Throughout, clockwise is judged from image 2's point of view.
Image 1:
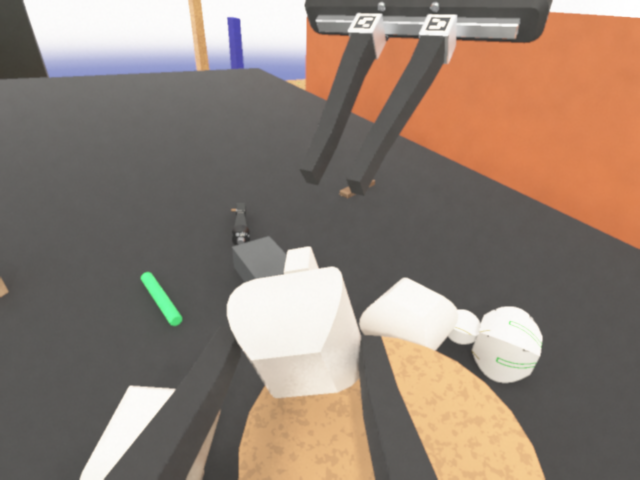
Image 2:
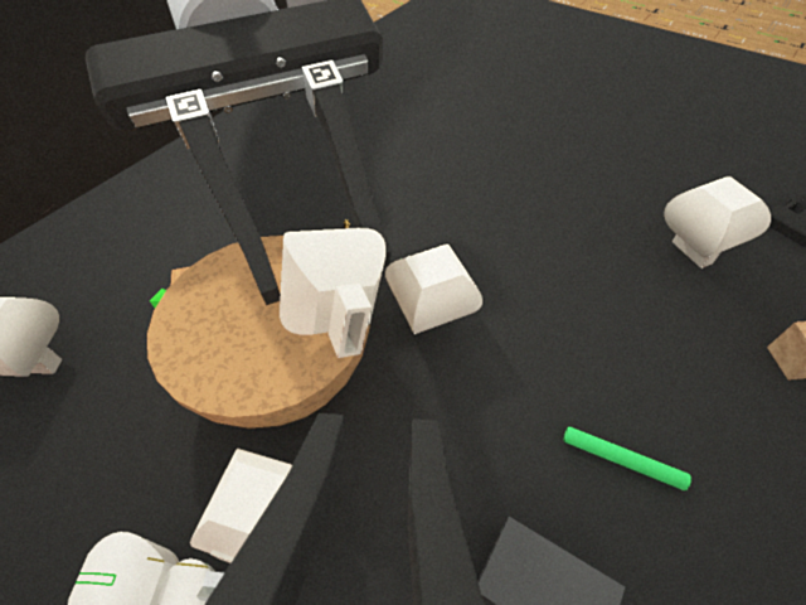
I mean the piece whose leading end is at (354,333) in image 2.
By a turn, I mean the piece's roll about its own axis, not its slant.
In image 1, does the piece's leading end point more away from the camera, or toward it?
away

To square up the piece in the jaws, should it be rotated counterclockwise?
yes
